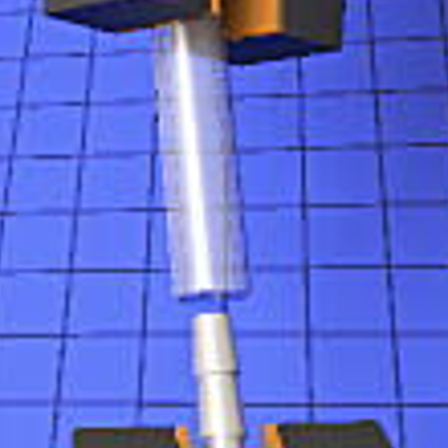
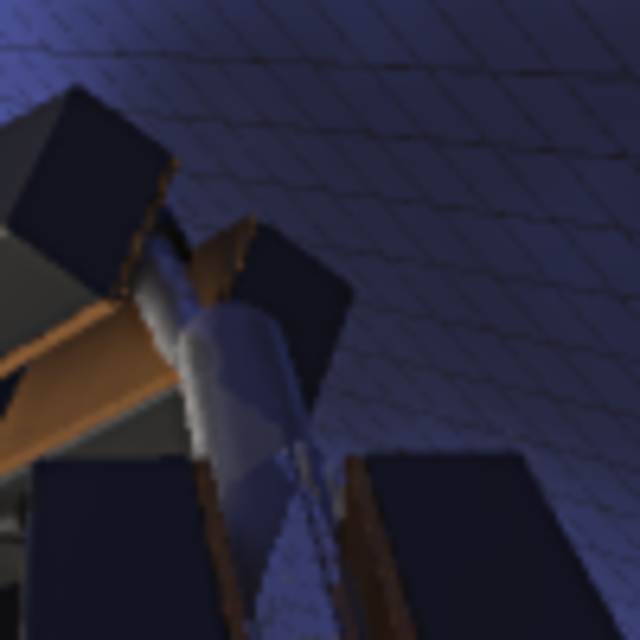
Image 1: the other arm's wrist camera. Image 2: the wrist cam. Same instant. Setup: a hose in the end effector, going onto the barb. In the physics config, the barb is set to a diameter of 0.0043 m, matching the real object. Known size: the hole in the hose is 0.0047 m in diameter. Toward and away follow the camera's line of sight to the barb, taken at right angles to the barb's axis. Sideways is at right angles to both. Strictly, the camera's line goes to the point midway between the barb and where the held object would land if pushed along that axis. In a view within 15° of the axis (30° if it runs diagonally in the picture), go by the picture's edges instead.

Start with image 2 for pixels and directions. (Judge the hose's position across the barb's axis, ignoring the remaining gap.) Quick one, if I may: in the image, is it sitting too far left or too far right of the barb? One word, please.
right
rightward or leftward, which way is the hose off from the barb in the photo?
rightward
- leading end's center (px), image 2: [231, 351]
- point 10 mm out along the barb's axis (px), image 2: [225, 411]
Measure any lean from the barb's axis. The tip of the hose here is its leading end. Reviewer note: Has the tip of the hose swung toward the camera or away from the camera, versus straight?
The tip has swung 2° toward the camera.
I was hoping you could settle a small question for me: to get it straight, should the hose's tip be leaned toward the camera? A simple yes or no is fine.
No
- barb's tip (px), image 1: [211, 318]
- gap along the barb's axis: 2 mm
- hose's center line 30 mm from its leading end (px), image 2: [287, 584]
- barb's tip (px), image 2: [197, 358]
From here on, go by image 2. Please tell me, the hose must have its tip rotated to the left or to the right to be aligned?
To the left.
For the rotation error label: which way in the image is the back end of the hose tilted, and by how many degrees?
Left, 6°
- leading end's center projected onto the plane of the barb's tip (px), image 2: [224, 339]
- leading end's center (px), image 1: [213, 298]
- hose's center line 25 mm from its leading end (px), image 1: [188, 41]
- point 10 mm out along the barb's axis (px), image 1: [200, 212]
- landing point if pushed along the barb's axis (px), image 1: [215, 324]
